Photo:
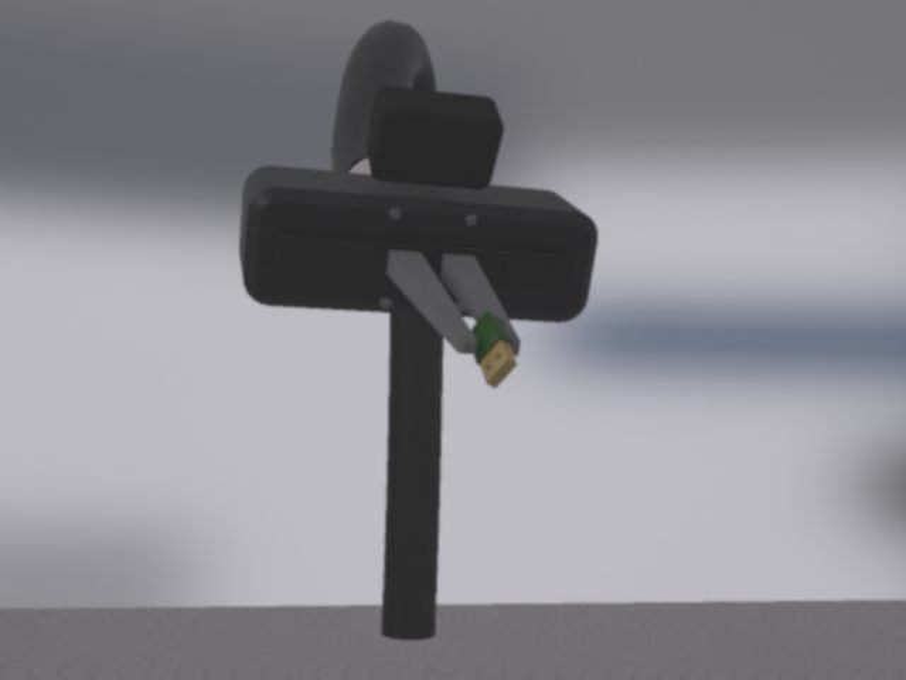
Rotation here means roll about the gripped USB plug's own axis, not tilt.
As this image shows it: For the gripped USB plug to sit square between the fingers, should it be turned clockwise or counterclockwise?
counterclockwise
